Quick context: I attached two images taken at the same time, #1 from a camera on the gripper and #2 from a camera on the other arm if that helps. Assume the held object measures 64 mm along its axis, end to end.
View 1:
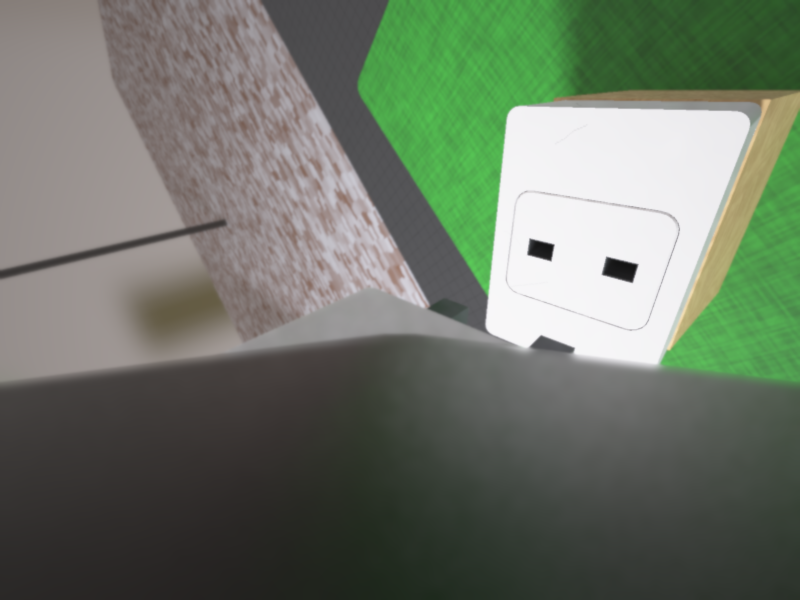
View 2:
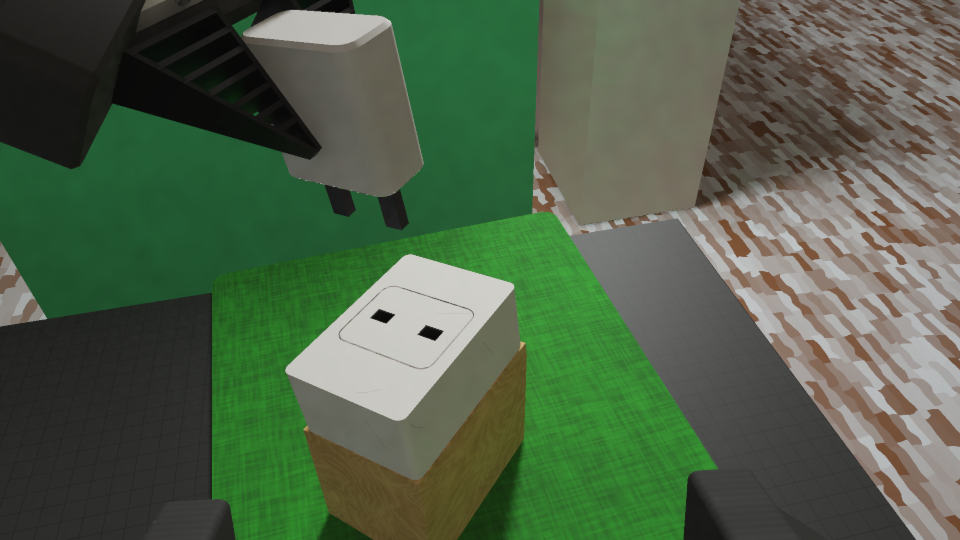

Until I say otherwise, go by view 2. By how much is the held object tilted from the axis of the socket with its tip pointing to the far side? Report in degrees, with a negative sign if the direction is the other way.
+1
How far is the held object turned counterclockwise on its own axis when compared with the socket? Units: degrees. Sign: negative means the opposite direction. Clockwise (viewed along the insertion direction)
0
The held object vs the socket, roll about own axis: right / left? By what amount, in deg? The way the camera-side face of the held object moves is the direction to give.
0°
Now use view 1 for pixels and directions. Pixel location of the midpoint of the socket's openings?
[577, 259]
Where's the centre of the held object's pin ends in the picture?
[502, 327]
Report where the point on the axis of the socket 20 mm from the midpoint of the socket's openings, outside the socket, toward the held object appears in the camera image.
[547, 284]
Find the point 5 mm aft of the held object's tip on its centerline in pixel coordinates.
[489, 337]
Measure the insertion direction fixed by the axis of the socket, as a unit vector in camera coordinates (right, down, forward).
[0.67, -0.38, 0.63]
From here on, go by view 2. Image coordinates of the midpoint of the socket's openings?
[406, 324]
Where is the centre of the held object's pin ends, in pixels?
[371, 219]
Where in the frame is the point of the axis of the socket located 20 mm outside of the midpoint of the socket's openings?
[395, 281]
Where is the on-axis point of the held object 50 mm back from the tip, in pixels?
[327, 74]
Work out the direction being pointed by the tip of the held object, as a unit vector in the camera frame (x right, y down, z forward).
[0.15, 0.76, 0.63]
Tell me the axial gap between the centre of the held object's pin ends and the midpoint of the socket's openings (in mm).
47 mm
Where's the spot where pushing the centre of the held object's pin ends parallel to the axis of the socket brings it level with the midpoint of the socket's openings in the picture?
[398, 325]
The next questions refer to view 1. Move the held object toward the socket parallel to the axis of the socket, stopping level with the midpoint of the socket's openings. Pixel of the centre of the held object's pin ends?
[587, 255]
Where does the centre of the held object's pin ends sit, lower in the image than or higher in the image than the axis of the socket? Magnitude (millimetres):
Higher, 2 mm
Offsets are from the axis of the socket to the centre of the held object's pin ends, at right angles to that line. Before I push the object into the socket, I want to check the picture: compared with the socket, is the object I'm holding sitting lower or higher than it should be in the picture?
higher
